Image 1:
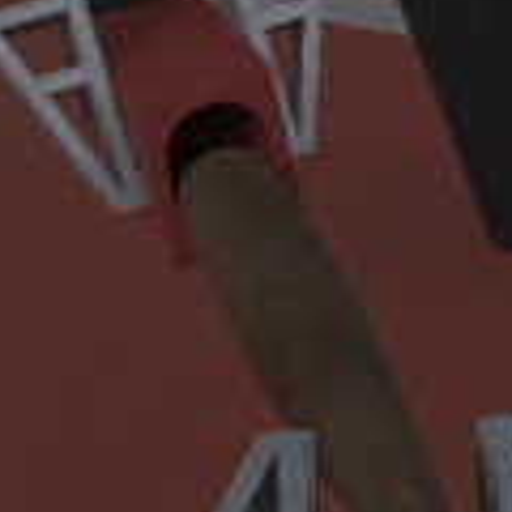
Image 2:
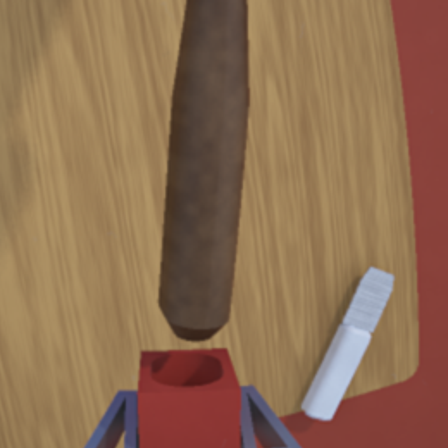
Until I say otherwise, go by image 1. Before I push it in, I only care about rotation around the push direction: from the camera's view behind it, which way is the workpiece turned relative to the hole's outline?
Counterclockwise

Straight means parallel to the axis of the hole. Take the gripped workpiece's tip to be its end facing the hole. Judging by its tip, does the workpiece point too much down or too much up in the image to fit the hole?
down

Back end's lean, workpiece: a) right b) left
b

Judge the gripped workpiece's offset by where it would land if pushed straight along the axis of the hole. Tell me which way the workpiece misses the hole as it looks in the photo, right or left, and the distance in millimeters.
Left, 0.8 millimeters

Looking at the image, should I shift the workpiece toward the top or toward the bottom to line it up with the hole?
Shift it toward the top of the image.

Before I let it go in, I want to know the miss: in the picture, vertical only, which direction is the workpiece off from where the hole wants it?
Down

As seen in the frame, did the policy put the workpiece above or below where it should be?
Below
